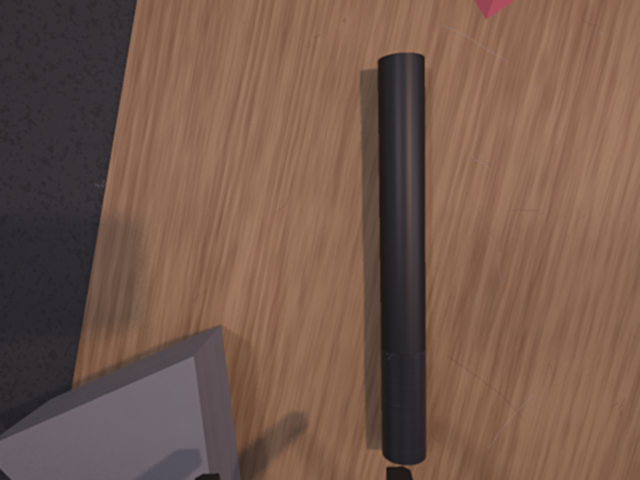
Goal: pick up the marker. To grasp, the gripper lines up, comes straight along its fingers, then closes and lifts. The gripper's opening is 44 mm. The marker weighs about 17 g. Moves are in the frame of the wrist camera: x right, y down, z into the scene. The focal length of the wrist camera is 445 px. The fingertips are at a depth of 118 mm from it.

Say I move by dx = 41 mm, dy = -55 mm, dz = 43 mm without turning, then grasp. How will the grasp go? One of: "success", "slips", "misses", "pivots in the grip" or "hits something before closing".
success

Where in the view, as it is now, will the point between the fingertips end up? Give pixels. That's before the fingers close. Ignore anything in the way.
(419, 262)

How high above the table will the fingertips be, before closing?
5 mm

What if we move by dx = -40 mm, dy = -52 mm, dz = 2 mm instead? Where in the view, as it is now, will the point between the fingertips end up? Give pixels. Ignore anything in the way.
(155, 279)

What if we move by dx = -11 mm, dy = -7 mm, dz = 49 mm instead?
(279, 389)

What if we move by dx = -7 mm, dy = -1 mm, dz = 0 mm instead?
(274, 474)
